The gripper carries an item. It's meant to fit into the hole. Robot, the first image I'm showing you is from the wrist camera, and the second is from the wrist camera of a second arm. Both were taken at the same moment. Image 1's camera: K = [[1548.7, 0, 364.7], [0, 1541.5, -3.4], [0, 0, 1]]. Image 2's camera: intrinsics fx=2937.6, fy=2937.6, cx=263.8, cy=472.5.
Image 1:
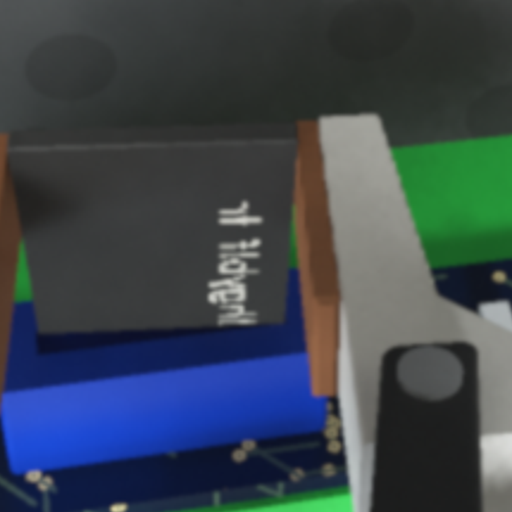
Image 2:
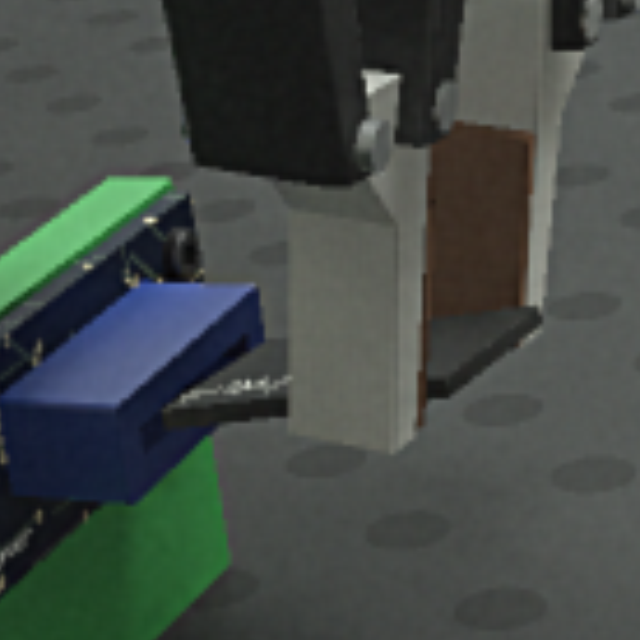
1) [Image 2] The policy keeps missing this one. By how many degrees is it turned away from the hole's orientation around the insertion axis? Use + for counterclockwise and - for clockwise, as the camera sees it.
-6°

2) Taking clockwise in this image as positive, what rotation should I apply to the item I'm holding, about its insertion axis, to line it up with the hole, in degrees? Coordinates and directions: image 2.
-6°

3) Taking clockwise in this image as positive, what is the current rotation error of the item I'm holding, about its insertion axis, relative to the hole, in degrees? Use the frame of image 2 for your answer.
+6°

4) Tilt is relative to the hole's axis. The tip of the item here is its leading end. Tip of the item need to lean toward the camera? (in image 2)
Yes

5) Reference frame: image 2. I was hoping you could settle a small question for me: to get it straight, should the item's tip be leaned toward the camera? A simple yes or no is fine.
Yes

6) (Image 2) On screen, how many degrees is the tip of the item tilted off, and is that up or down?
9°, down

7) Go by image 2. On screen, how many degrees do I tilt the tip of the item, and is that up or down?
9°, up

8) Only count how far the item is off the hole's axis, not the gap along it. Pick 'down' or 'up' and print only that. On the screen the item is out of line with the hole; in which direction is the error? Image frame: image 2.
up
